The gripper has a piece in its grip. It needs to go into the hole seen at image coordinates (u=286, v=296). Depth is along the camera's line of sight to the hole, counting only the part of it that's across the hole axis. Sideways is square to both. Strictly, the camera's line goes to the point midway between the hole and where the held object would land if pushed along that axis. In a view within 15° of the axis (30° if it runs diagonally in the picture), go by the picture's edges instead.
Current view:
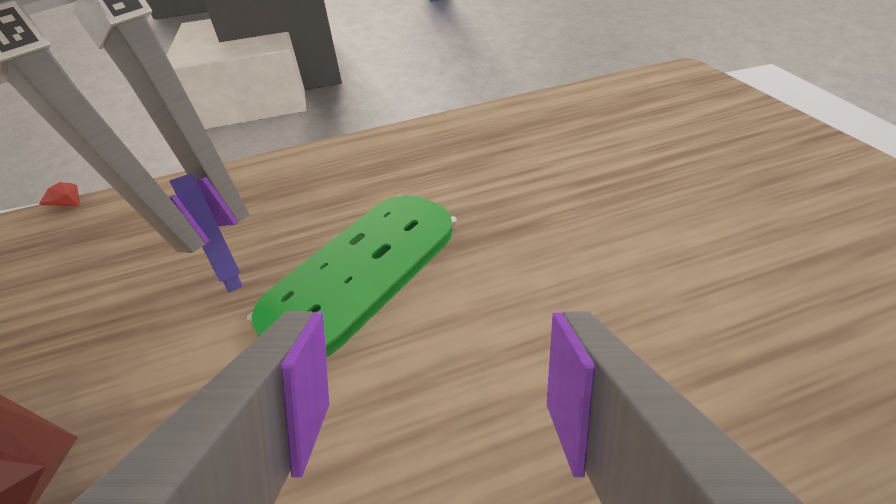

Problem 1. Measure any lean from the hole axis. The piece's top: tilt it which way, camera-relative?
Toward the camera.
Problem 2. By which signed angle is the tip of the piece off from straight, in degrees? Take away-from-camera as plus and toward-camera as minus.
-27°
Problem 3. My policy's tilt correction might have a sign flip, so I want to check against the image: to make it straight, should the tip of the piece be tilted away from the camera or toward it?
The tip should be tilted away from the camera.
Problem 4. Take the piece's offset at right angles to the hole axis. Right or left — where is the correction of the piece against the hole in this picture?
Right
